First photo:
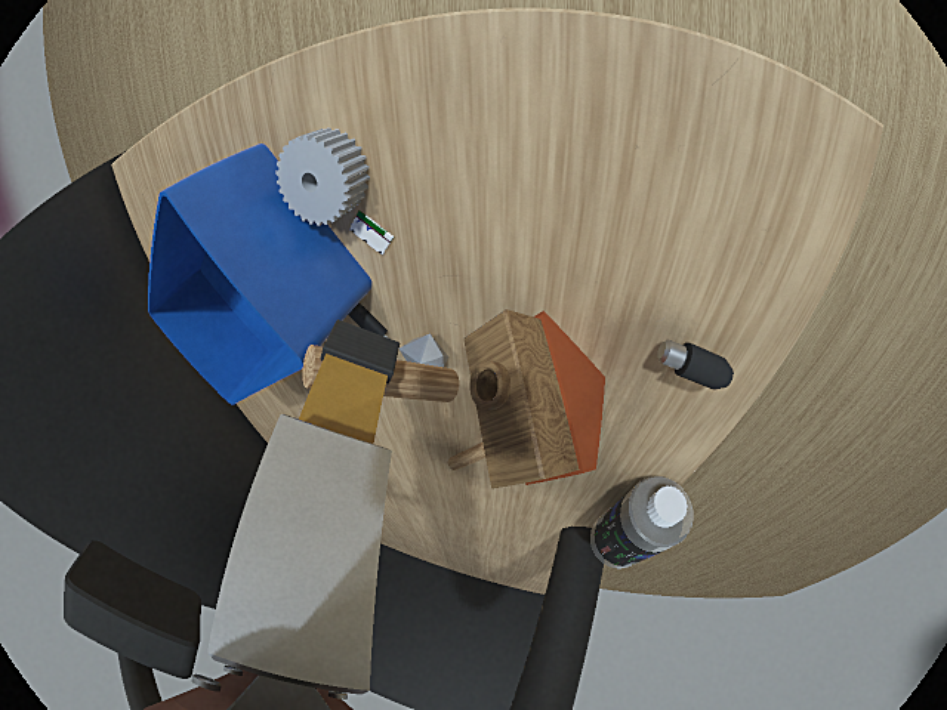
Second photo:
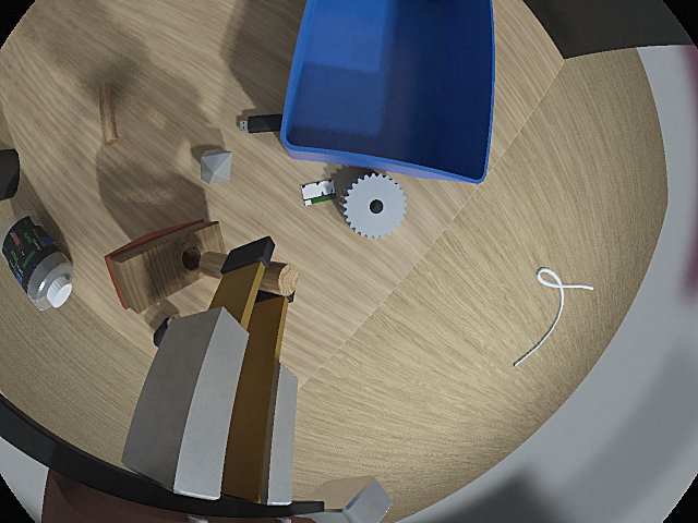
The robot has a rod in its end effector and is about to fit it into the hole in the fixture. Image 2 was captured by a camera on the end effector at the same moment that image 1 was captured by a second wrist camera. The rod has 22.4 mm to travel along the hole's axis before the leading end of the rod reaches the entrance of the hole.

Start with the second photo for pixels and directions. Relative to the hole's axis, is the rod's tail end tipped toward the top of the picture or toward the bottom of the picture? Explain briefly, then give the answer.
Leading end at (208, 263)
50 mm back along its center line: (272, 276)
If it were straight, that would be at (269, 270)
The difference has a component of 5.9 px toward the bottom of the picture
At about 2.23 px/mm, that's 5.9 / 2.23 = 2.6 mm
Its tail end leans asin(2.6 / 50) = 3° that way, so its leading end points toward the top of the picture
Answer: down
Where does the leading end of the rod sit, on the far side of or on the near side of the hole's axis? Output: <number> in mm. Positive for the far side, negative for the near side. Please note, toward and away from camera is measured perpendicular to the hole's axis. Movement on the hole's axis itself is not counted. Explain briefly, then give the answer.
The second photo: leading end at (208, 263), hole at (192, 258)
The first photo: leading end at (448, 385), hole at (485, 385)
Let g be the gap along the axis, d the offset away from the second photo's camera, and s the offset downward in the second photo
s ≈ 1.9 mm
In the second photo it looks 10.1 mm out along the axis: 0.49 g + 0.87 d - 0.01 s = 10.1
In the first photo it looks 15.4 mm out along the axis: 0.74 g - 0.06 d - 0.67 s = 15.4
Solving: g = 22.4 mm, d = -1.0 mm
Answer: -1.0
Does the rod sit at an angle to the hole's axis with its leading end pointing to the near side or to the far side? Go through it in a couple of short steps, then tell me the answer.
If it were straight, the rod would be seen about 33° from end-on
It's seen about 36° from end-on
Its tail end leans 36 - 33 = 3° to the far side, so its leading end points to the near side
Answer: near side
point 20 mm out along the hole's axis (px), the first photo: (450, 382)
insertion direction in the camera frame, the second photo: [-0.90, -0.06, 0.43]
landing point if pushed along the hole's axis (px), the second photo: (190, 261)
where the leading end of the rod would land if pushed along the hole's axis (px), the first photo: (487, 387)
